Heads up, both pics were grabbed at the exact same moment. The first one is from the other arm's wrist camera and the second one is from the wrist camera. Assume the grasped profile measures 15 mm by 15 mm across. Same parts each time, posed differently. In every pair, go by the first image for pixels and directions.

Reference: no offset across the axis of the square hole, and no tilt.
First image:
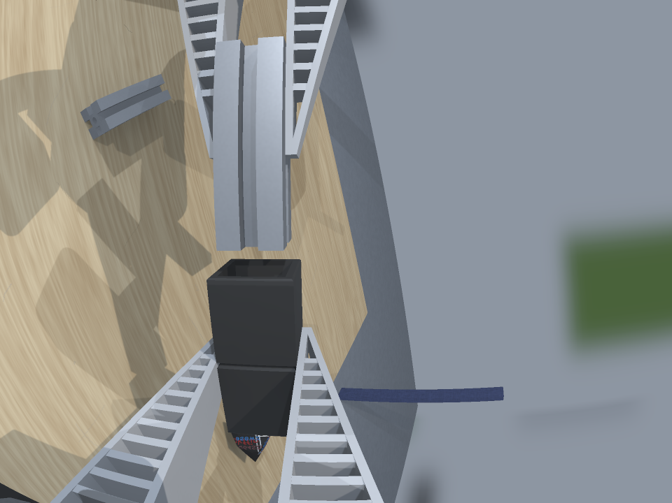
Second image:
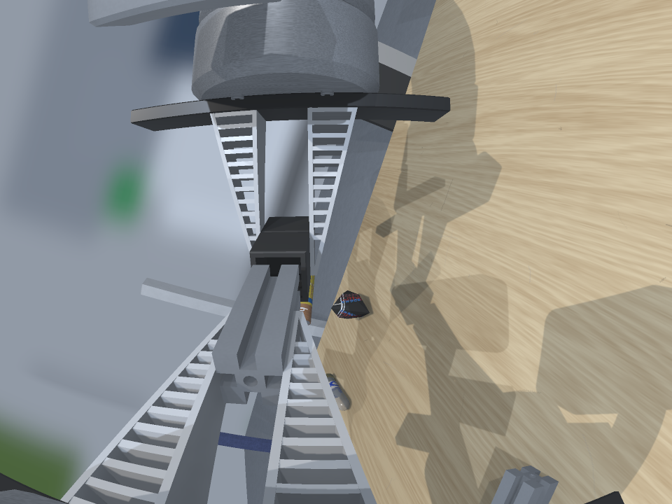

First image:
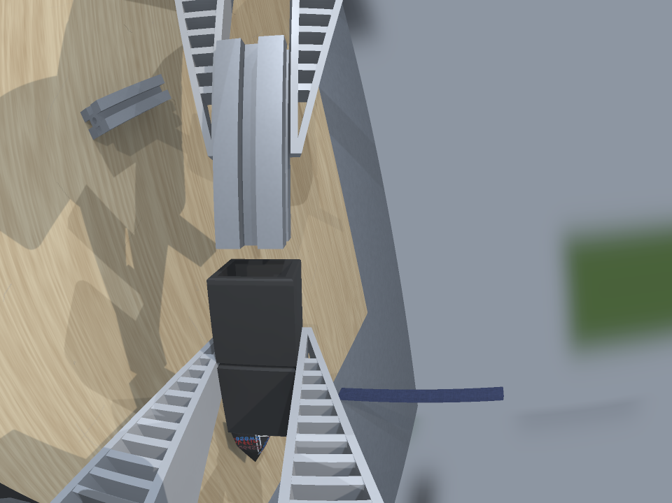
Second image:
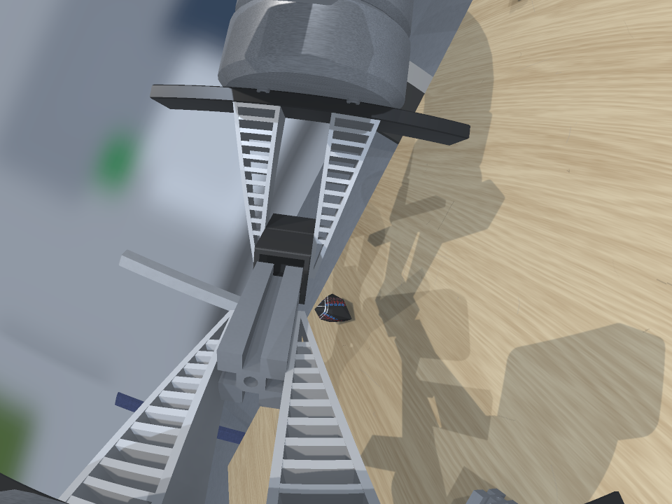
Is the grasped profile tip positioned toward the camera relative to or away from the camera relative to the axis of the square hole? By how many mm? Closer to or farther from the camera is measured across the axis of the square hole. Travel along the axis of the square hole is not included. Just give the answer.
toward, 0.1 mm
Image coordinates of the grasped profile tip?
(255, 242)
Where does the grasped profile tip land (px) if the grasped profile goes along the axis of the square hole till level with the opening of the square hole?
(257, 267)
